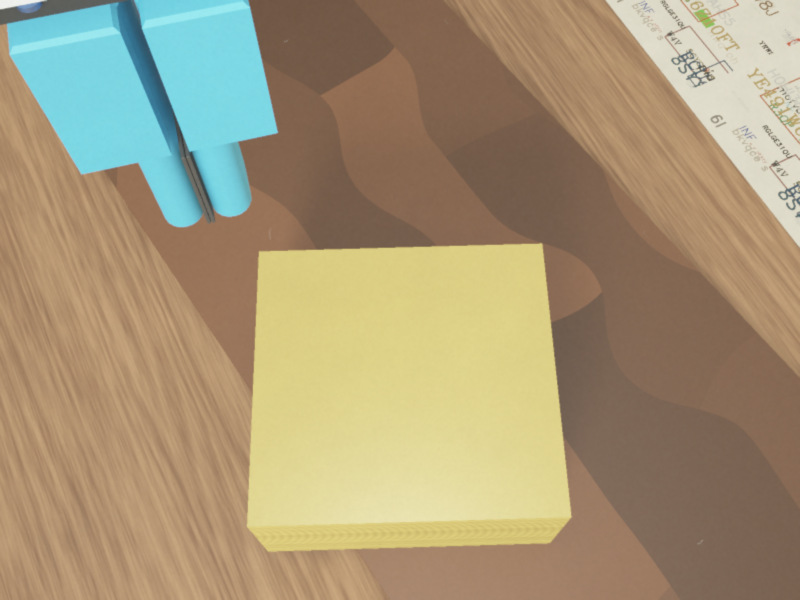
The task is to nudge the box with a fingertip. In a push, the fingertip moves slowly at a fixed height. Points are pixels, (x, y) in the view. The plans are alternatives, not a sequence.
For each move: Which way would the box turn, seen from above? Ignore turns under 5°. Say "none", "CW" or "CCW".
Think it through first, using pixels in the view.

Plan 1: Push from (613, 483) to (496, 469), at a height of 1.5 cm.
Center of mass: (404, 397)
Looking along the push, its line passes 2.2 cm left of the center of mass.
Pushing on the left turns it clockwise.
Answer: CW

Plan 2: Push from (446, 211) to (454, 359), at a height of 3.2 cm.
Center of mass: (404, 397)
Looking along the push, its line passes 2.1 cm left of the center of mass.
Pushing on the left turns it clockwise.
Answer: CW
